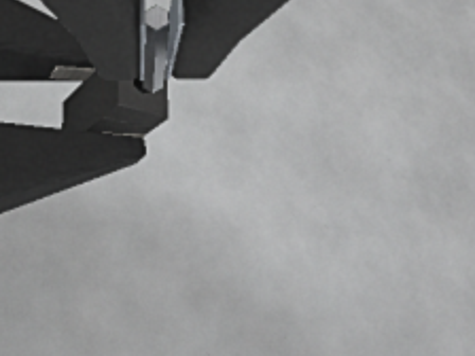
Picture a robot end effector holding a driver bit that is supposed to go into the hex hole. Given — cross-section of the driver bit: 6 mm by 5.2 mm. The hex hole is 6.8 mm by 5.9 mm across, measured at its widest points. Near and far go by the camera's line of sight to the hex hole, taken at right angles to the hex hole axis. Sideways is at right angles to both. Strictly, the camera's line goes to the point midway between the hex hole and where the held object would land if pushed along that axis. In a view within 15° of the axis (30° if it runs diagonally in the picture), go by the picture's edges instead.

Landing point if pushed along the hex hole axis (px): [130, 100]
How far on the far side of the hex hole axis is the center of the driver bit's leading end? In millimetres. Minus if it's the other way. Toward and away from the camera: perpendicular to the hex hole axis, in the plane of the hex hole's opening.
-7.9
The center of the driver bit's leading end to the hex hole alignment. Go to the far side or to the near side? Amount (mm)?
Far side, 7.9 mm
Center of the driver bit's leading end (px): [152, 82]
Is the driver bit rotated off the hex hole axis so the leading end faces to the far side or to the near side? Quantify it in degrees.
Far side, 30.0°
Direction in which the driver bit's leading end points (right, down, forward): [0.03, 0.25, 0.97]
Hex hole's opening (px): [143, 83]
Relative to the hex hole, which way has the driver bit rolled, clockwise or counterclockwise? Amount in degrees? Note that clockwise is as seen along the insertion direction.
Can't tell exactly from this view: somewhere between 11.0° clockwise and 21.0° counterclockwise. A closer look or another angle would help.
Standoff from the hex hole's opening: 11.2 mm
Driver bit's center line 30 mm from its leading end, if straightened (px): [226, 22]
